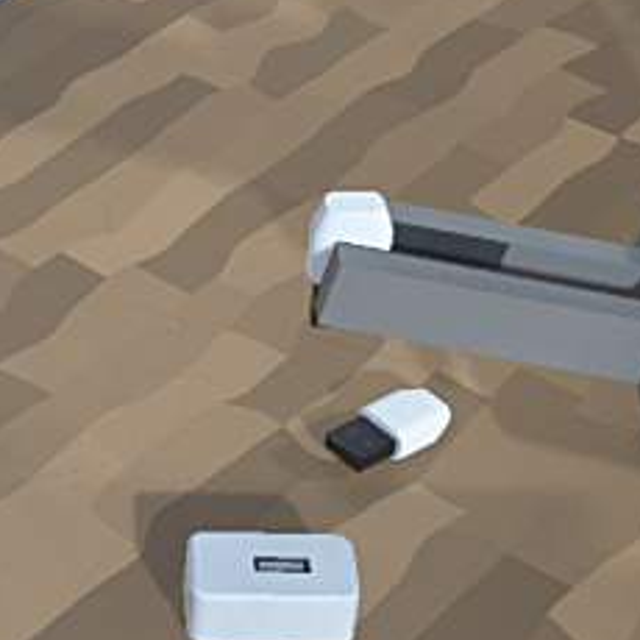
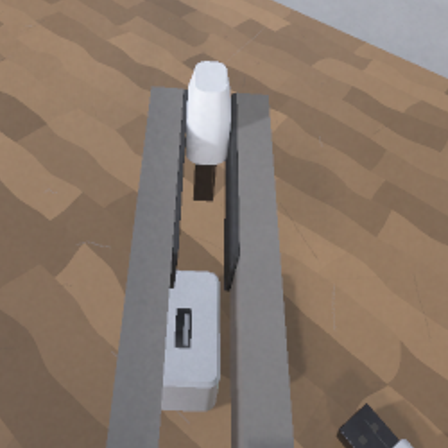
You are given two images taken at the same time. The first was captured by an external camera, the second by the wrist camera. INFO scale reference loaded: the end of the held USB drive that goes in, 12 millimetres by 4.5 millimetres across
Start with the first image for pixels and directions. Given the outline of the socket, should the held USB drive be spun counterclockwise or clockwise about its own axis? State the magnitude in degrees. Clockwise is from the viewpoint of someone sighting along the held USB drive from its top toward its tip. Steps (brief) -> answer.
Across its tip, its midline runs from (309, 321) to (370, 321)
Matched to the socket, that would run from (309, 321) to (370, 321)
So it's rolled about 0°
Final answer: 0°

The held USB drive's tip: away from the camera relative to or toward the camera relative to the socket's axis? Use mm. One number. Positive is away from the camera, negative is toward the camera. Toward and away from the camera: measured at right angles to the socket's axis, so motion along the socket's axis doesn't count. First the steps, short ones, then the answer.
The first image: tip at (339, 321), socket at (282, 564)
The second image: tip at (203, 181), socket at (183, 327)
Let g be the gap along the axis, d the offset away from the first image's camera, and s the offset to the right in the first image
s ≈ 5.0 mm
In the first image it looks 49.5 mm out along the axis: 0.73 g + 0.68 d = 49.5
In the second image it looks 0.6 mm across the axis (right is positive): 1.0 d - 0.1 s = 0.6
Solving: g = 66.8 mm, d = 1.1 mm
Final answer: 1.1

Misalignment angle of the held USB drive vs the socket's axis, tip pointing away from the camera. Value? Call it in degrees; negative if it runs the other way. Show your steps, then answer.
If it were straight, the held USB drive would be seen about 53° from end-on
It's seen about 51° from end-on
Its top leans 53 - 51 = 2° toward the camera, so its tip points away from the camera
Final answer: 2

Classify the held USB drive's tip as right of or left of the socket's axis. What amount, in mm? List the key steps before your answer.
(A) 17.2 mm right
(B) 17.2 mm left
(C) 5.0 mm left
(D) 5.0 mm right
Tip at (339, 321), socket at (282, 564)
Gap along the axis ≈ 66.4 mm
Pushed straight in, it lands at (305, 564)
Its miss has a component of 23.4 px right
Scale that way ≈ 4.65 px/mm
Offset = 23.4 / 4.65 = 5.0 mm
Final answer: D
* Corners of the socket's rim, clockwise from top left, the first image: (253, 556), (309, 557), (311, 573), (254, 571)
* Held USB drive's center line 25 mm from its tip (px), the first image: (352, 220)
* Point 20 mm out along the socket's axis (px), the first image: (291, 496)
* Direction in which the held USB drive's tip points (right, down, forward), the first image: [0.02, 0.72, 0.70]
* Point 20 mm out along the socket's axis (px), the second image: (188, 286)
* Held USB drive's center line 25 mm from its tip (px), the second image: (209, 93)
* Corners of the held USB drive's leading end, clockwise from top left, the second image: (194, 162), (213, 163), (213, 202), (192, 201)
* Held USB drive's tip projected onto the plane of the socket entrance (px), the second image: (183, 344)

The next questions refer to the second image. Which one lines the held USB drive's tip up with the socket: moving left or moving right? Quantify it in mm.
Left, 0.6 mm

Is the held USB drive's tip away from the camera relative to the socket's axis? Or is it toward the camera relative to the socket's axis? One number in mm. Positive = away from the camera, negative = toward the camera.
-5.1
